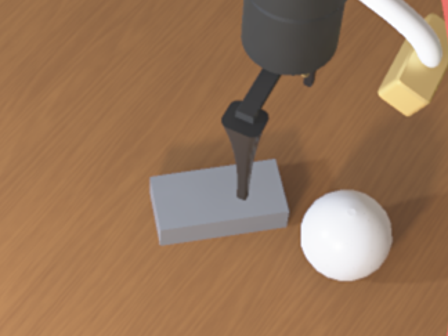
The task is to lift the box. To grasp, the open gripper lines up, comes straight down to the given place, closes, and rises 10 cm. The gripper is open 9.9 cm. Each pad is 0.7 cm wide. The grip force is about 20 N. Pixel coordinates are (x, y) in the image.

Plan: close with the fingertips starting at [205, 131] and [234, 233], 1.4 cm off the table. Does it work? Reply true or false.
true
